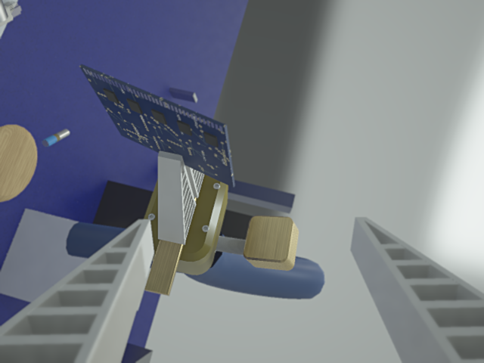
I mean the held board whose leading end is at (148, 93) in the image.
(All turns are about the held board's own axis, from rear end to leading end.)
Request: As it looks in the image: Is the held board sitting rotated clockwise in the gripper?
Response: yes
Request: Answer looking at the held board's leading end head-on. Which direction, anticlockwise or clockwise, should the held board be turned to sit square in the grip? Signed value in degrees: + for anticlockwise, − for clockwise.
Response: 16.3
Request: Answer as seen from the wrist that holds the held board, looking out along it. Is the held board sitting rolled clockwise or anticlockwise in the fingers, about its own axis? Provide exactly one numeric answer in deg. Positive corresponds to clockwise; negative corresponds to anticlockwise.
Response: -16.3
